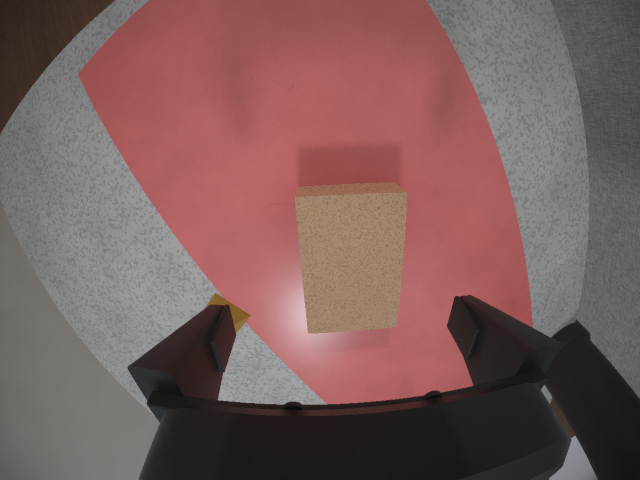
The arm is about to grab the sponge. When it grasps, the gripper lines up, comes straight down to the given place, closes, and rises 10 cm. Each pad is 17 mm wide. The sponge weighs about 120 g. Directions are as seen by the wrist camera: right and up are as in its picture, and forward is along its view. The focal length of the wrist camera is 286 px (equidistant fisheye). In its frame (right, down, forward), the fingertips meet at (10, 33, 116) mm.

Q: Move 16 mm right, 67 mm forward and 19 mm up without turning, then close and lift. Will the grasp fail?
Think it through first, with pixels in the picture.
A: Open fingertips: (286, 263) and (429, 259)
Their height above the table: 11 mm
Way in: clear.
The fingers overlap it by 15 mm from their tips.
Width at the pads: 61 mm
Once gripped, the pads press on it head-on.
Weight: about 120 g
Center of mass: (350, 261), 2 mm horizontally from the middle of where it's gripped
The pads can hold that.
Answer: No.

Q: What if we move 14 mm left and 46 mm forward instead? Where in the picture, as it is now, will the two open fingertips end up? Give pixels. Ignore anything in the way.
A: (233, 297) and (394, 294)

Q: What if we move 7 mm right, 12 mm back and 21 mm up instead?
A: (239, 276) and (479, 267)

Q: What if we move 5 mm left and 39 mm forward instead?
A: (245, 300) and (413, 295)

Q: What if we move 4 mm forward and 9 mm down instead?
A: (237, 337) and (444, 328)

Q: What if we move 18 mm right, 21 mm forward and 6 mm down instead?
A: (282, 321) and (462, 310)

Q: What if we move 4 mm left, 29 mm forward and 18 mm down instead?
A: (244, 337) and (418, 331)

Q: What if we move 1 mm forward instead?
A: (234, 319) and (450, 311)

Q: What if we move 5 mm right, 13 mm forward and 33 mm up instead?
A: (248, 242) and (449, 237)
